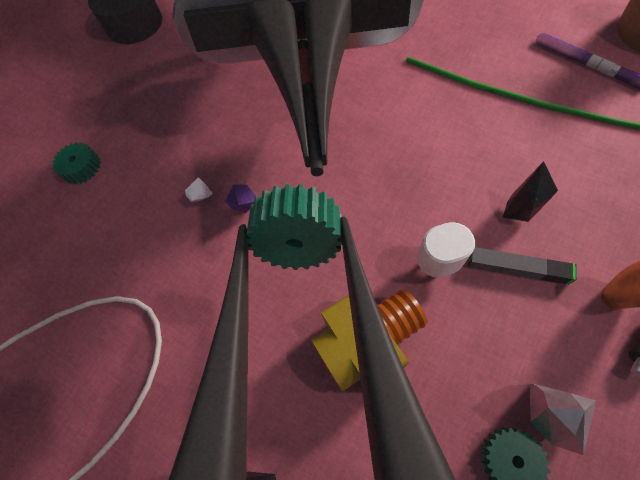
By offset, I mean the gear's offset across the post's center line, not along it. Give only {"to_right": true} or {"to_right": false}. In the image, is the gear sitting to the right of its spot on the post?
{"to_right": false}

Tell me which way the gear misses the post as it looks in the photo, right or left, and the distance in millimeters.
Left, 10.0 millimeters

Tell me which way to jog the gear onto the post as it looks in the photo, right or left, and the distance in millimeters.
Right, 10.0 millimeters

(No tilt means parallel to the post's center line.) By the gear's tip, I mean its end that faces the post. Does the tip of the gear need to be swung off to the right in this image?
No.

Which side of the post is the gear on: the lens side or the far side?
the lens side

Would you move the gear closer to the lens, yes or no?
No

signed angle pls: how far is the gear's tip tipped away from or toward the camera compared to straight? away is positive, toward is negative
+2.3°

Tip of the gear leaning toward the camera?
No
